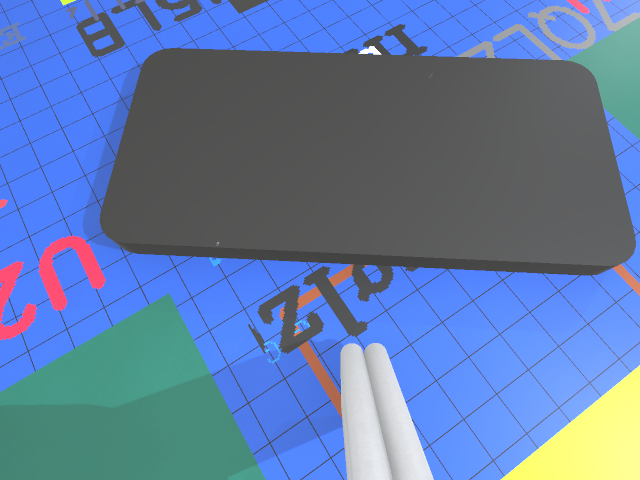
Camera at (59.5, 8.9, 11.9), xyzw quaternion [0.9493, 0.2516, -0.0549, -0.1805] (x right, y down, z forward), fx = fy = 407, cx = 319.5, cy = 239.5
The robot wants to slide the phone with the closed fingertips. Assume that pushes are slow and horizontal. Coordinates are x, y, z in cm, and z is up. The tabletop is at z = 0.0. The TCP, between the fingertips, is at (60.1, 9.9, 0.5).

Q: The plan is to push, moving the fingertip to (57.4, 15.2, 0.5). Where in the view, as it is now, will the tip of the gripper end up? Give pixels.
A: (365, 180)

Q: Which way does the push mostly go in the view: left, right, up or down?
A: up

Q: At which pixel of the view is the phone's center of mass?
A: (362, 151)

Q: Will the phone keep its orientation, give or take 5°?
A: Yes

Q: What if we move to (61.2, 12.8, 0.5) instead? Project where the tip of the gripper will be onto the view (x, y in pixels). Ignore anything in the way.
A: (447, 306)
